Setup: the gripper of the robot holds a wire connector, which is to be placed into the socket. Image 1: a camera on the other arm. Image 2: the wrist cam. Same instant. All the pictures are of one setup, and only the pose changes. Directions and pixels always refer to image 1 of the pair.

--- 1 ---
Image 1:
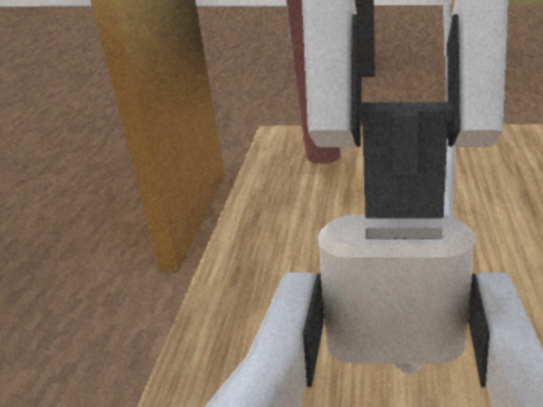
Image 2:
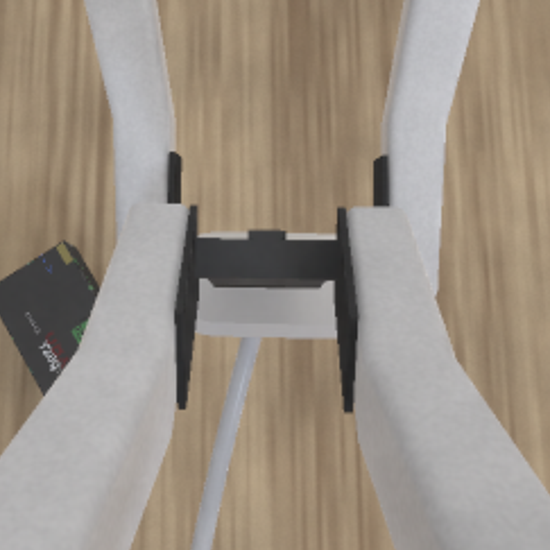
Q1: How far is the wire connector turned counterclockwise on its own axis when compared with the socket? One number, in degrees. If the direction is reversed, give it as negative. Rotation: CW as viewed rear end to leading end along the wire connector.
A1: 0

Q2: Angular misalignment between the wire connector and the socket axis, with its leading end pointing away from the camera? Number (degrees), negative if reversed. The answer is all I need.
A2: 0

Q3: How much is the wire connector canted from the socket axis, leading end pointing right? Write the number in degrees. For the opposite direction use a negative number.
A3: 0

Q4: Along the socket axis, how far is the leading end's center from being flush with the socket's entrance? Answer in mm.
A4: 5.1 mm

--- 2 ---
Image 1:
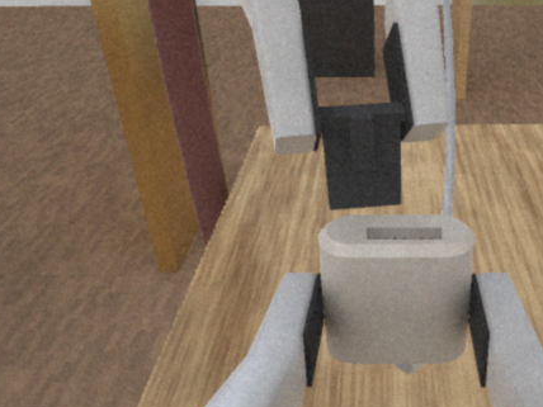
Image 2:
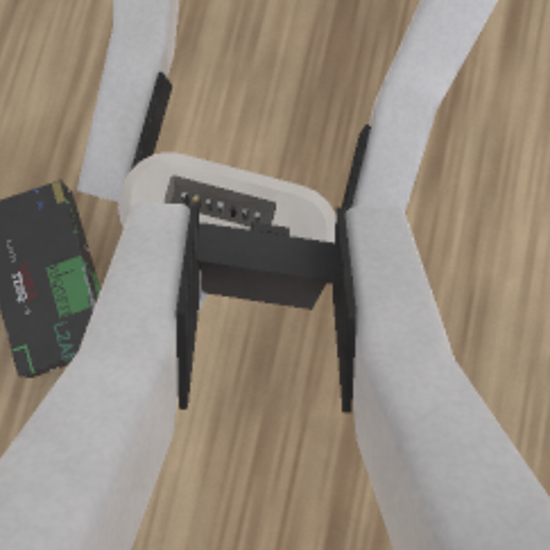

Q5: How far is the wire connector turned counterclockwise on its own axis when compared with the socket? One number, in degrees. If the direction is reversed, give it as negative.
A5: +7

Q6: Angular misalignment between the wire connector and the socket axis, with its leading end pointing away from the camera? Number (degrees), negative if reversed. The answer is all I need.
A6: +7

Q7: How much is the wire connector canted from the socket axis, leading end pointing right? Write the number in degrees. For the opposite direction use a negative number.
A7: +1

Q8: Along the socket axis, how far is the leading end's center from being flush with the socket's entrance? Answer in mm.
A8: 1.5 mm

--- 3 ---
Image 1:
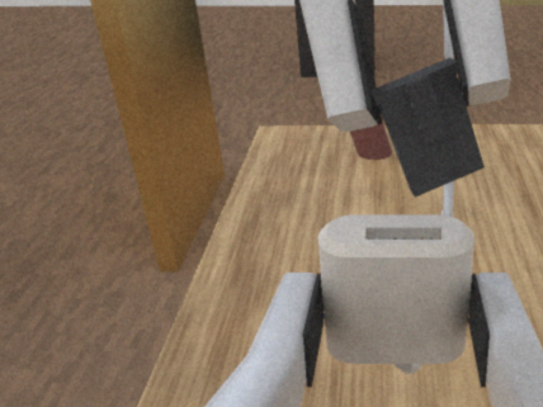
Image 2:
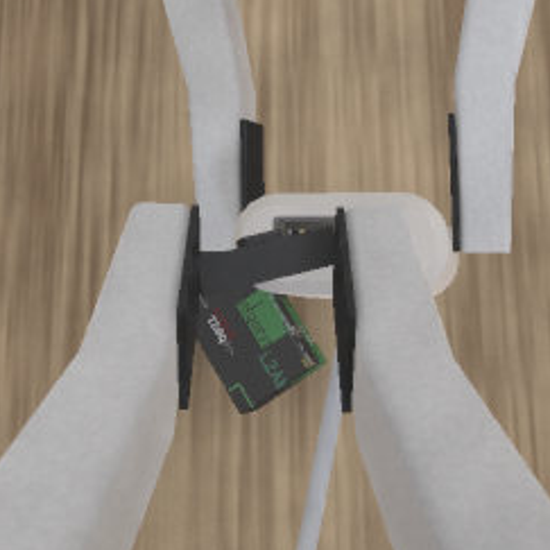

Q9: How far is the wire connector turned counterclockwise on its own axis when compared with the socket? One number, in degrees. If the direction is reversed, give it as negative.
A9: +14

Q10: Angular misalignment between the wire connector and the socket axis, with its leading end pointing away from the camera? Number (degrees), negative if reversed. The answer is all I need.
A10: 0

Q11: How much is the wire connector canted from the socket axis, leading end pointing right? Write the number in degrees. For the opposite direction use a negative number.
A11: +19

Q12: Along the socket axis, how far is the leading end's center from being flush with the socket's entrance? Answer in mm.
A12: 10.4 mm

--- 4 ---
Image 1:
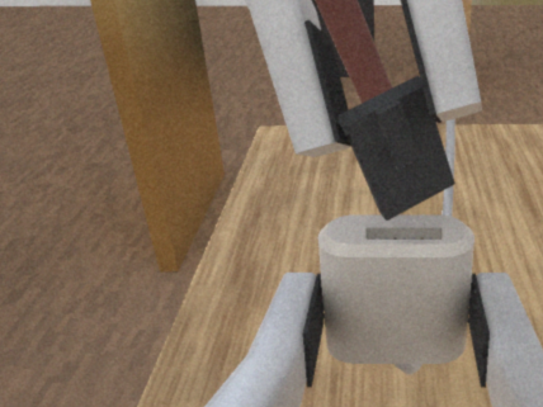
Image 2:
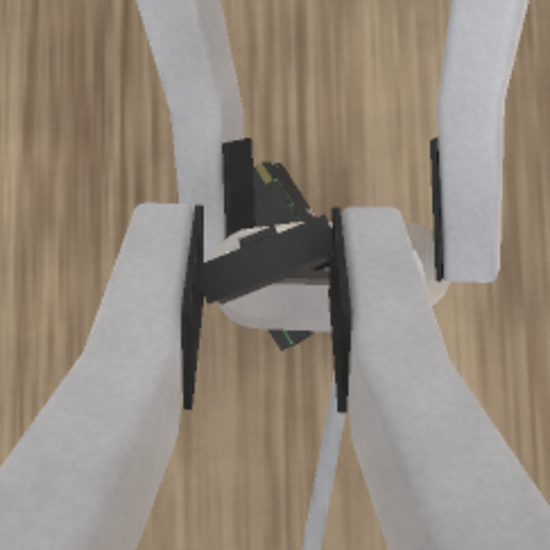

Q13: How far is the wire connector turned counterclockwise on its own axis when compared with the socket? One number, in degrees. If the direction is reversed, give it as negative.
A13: +23

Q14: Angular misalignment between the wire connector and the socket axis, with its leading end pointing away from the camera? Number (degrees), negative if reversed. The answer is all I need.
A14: +9

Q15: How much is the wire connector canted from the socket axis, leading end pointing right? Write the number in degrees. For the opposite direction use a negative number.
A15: +17

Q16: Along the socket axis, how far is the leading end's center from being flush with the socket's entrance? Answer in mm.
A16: 9.3 mm

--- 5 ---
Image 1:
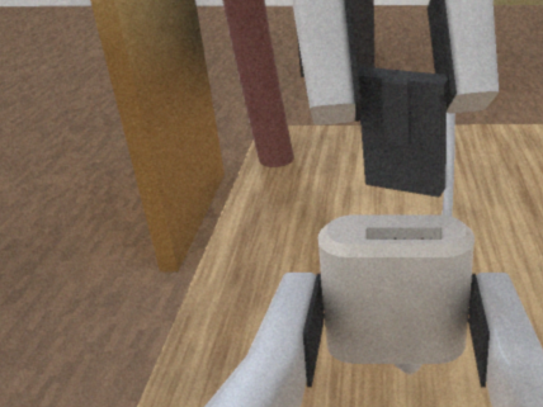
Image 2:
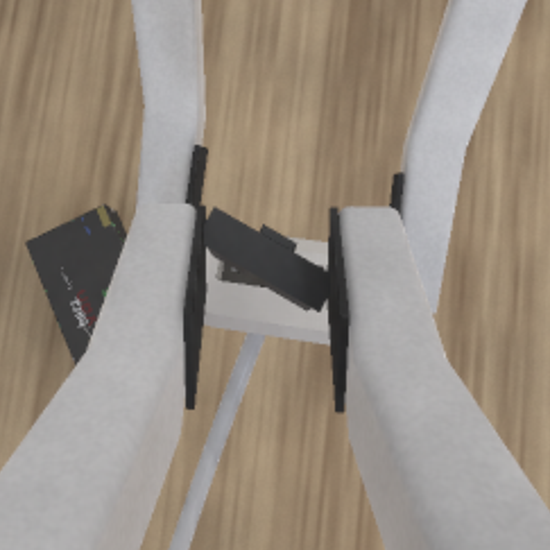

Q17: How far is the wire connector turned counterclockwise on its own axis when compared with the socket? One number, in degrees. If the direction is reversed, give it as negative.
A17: -21

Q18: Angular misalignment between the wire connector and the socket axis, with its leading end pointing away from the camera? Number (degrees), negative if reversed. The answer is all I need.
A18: +2

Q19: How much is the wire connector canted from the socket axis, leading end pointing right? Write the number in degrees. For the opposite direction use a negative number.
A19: +2

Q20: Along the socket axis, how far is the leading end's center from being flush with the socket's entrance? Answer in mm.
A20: 11.9 mm
